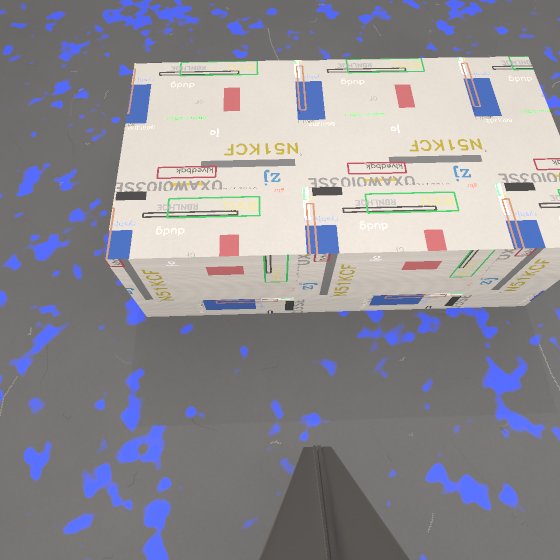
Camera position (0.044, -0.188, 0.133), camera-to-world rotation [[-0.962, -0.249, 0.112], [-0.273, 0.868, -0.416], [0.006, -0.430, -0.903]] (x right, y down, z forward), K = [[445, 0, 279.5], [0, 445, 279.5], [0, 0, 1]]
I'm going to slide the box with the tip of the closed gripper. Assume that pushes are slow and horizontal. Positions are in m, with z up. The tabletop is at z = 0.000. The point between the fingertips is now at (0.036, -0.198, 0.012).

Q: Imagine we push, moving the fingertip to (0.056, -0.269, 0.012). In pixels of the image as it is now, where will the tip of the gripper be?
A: (309, 214)

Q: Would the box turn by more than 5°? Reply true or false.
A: true

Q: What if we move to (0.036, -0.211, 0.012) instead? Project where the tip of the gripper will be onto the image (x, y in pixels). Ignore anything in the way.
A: (328, 409)
